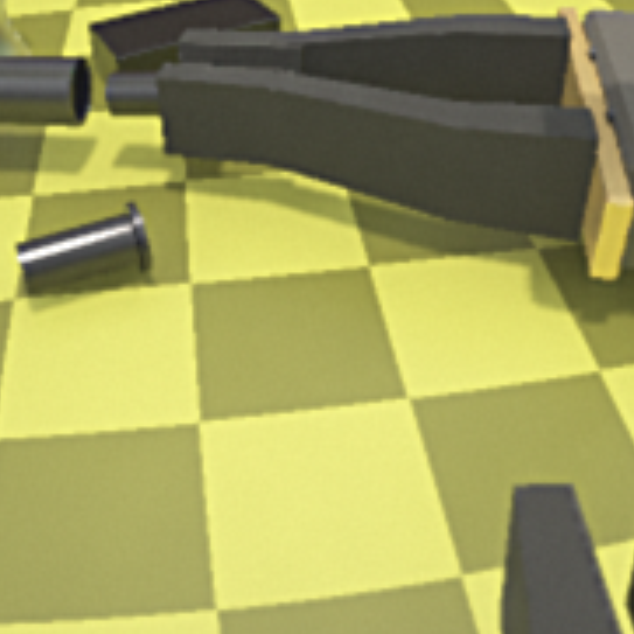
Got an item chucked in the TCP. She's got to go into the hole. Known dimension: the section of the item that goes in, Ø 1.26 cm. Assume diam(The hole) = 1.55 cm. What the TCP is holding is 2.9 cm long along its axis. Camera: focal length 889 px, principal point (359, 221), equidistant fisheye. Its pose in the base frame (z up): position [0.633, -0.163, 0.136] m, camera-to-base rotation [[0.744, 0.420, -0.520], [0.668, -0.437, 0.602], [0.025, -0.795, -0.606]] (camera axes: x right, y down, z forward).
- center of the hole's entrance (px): (82, 91)
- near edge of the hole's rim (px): (72, 91)
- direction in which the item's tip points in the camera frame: [-0.99, -0.02, 0.11]
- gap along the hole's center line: 9.0 mm
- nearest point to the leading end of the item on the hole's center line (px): (112, 92)
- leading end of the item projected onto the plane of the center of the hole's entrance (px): (83, 94)
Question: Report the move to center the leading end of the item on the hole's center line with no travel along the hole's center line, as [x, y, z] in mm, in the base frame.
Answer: [0.6, -0.8, 1.3]
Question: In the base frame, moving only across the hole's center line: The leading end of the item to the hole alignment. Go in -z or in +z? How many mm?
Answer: +z, 1.3 mm
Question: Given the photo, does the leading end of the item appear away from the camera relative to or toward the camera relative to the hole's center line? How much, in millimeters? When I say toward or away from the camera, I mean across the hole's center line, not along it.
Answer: Can't tell exactly from this view: somewhere between 3.0 mm toward and 10.0 mm away. I'd look again from closer, or from another side.
